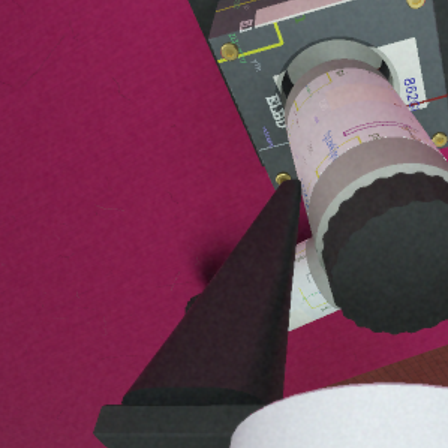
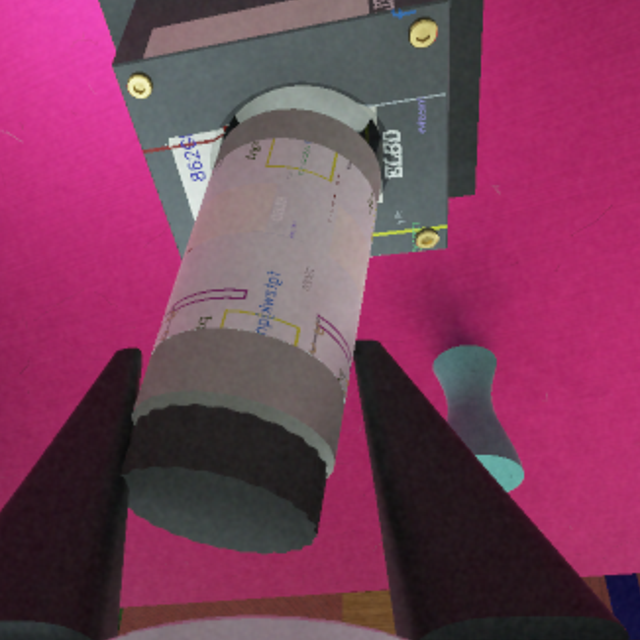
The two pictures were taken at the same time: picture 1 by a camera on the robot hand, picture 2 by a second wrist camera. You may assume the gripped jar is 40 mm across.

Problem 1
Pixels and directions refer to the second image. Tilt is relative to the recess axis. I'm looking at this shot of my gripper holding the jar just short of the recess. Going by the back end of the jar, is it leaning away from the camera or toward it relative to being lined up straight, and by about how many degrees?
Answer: Away from the camera, 7°

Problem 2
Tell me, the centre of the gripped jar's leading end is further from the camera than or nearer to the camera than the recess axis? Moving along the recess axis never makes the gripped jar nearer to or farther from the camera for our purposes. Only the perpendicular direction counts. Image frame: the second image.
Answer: nearer

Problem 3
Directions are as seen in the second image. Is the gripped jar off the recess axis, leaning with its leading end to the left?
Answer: no

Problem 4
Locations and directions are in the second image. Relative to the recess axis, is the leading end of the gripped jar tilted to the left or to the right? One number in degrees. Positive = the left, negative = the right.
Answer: -7
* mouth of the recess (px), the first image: (338, 96)
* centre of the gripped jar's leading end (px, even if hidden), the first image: (340, 112)
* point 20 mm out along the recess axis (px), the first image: (341, 126)
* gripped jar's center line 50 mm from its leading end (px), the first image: (372, 182)
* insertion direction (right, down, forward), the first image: [-0.07, -0.65, 0.76]
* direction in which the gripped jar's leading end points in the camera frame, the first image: [-0.19, -0.54, 0.82]
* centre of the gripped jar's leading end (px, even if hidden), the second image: (298, 173)
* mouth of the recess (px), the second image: (299, 167)
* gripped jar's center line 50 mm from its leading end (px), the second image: (257, 339)
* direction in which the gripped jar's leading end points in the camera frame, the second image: [0.24, -0.84, 0.49]
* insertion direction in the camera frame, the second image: [0.13, -0.79, 0.60]
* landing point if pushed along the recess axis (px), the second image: (299, 157)
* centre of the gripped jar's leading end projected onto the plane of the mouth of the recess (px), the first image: (338, 103)

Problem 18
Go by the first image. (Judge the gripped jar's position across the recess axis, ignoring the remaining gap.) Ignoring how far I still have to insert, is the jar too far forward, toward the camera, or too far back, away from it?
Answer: It's too far back.

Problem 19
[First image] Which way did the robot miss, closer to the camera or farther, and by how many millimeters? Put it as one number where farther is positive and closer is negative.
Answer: +2.7 mm
